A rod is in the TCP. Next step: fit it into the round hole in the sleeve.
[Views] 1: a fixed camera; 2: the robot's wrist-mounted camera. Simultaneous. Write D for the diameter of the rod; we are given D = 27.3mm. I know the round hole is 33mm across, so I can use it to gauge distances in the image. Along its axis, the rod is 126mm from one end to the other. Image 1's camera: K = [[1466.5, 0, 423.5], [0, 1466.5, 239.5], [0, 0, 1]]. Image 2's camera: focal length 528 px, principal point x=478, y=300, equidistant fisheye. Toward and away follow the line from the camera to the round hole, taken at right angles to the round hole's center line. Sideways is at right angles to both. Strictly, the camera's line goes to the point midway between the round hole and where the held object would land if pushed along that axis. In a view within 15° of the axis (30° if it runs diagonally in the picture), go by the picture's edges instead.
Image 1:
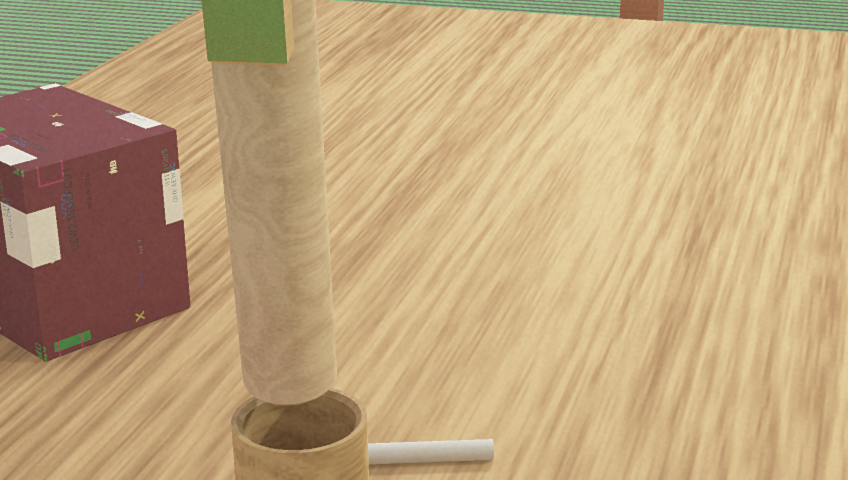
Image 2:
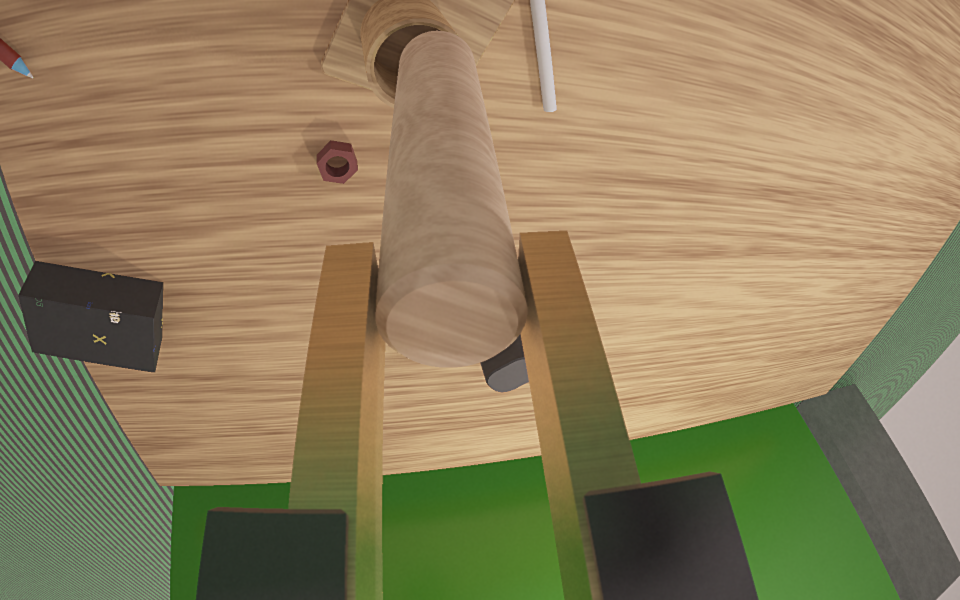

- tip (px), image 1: x=290, y=380
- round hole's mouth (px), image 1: x=299, y=417
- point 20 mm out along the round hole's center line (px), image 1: x=296, y=356
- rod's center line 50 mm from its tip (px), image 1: x=278, y=233
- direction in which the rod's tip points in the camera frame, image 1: [0.02, 0.85, 0.52]
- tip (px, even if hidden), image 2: x=436, y=63
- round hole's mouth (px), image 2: x=417, y=66
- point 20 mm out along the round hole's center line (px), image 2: x=425, y=85
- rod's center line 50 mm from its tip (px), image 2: x=440, y=124
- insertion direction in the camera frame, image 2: [-0.23, -0.70, 0.68]
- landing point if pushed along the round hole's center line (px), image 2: x=433, y=56
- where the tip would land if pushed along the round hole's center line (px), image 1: x=291, y=406
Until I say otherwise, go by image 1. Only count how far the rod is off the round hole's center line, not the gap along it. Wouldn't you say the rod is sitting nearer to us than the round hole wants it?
No
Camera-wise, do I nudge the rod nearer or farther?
nearer
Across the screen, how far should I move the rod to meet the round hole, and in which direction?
2.0 mm to the right
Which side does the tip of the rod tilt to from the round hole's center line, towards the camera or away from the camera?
away
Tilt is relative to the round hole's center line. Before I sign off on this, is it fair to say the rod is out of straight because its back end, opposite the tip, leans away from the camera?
No
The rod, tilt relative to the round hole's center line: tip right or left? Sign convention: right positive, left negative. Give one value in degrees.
1
